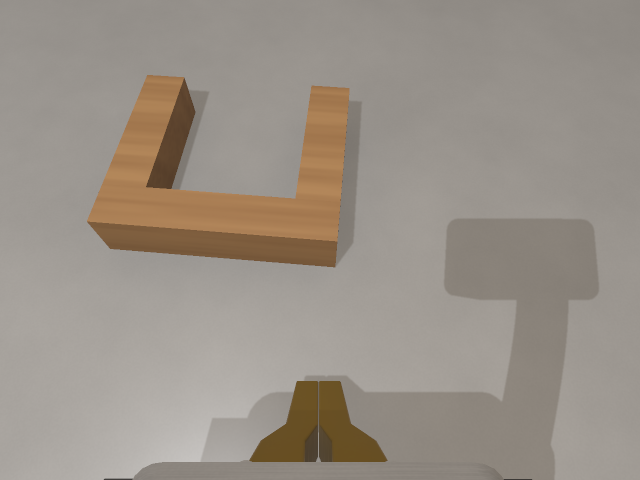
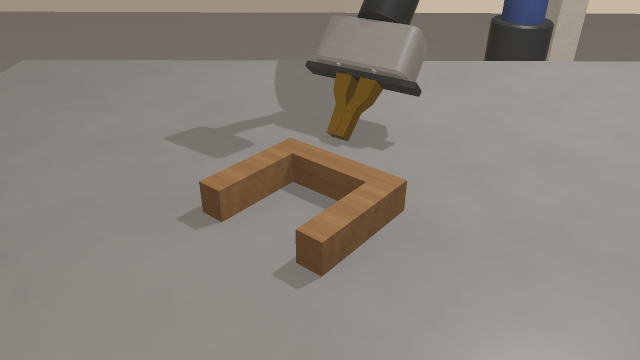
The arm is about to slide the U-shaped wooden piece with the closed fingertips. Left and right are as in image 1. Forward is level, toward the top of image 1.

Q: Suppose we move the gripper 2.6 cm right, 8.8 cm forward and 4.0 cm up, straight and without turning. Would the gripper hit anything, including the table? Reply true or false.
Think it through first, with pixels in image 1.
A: Path of the gripper's tip: (318, 396) to (386, 140)
Height above the table: 0.5 cm to 4.5 cm
Nothing is in the way.
Answer: false

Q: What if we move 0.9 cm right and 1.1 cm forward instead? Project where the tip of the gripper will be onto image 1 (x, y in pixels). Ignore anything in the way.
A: (343, 366)

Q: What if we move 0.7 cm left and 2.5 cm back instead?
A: (298, 474)

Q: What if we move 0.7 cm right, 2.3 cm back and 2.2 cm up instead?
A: (343, 464)

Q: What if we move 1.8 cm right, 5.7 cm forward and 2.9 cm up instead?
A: (367, 222)
